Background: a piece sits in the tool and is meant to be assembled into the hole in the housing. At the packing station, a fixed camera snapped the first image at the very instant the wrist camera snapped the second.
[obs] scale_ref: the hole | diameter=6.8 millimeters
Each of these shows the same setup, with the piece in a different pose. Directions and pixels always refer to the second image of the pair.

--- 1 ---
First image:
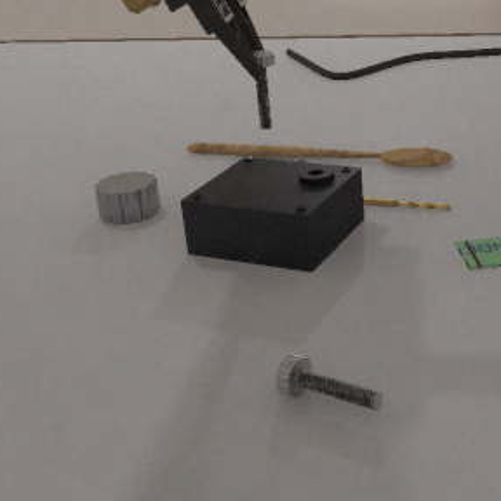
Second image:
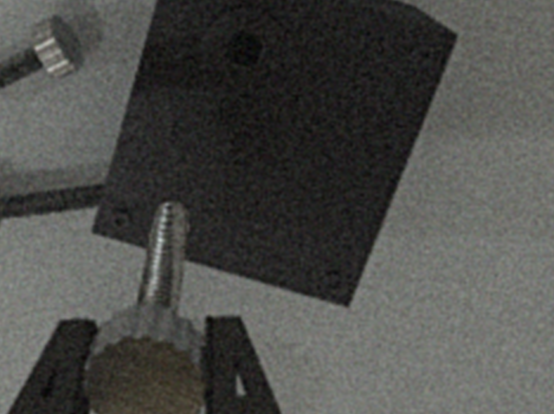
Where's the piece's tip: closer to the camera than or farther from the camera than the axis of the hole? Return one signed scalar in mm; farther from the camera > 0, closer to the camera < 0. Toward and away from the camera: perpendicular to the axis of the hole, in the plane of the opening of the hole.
+25
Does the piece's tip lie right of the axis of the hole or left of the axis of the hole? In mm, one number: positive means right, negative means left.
-11
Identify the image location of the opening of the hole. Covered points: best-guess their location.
(244, 50)

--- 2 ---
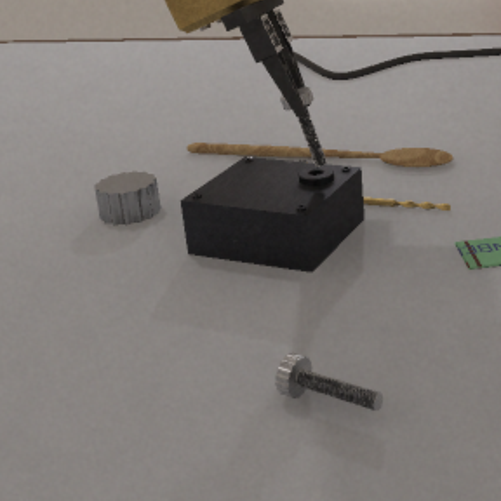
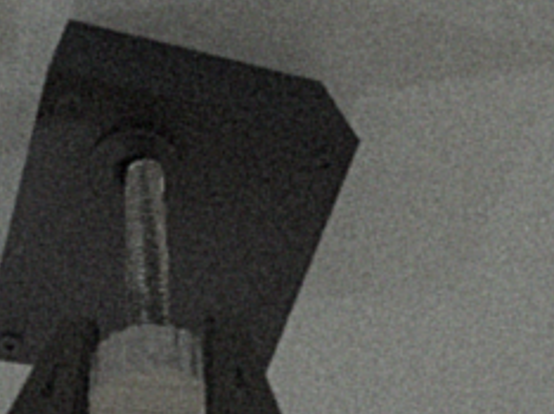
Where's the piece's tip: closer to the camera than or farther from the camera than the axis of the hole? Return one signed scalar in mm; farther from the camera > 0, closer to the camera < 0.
-3
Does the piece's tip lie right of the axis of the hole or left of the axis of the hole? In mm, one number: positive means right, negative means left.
+2
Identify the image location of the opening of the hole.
(134, 173)

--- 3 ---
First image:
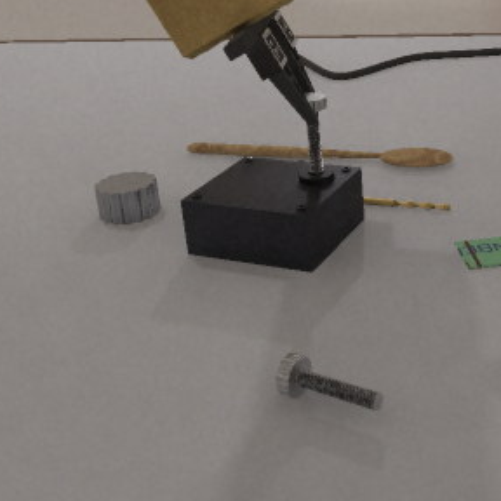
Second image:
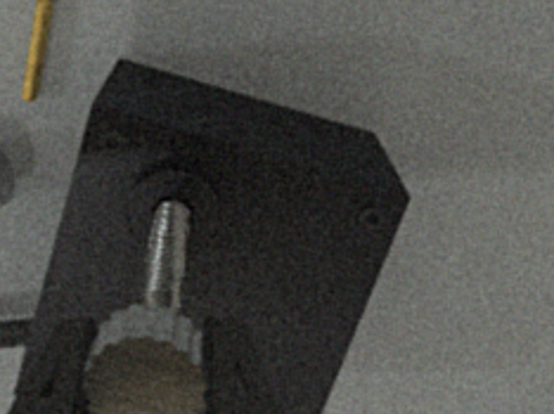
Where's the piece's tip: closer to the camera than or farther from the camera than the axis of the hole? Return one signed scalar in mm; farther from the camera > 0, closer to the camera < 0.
0
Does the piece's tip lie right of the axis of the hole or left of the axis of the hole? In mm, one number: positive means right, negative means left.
0
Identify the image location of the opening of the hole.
(173, 215)

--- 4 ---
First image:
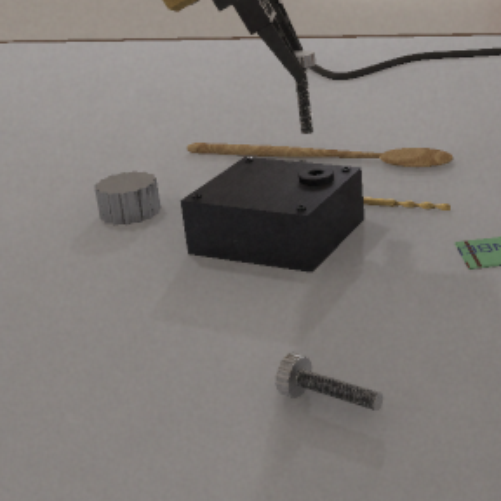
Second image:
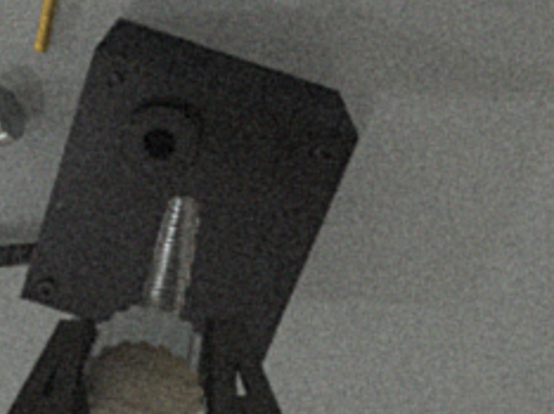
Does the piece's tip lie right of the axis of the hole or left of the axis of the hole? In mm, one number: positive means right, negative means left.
+7
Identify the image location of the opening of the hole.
(159, 144)

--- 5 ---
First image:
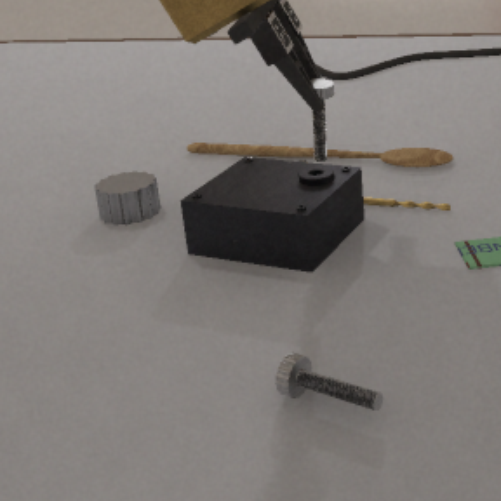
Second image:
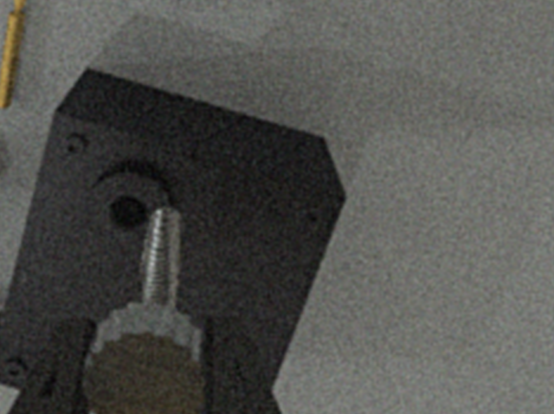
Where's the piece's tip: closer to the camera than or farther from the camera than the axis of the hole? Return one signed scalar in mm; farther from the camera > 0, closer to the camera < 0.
-6
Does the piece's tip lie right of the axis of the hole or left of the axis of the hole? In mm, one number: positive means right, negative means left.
+7
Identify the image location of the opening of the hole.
(128, 214)
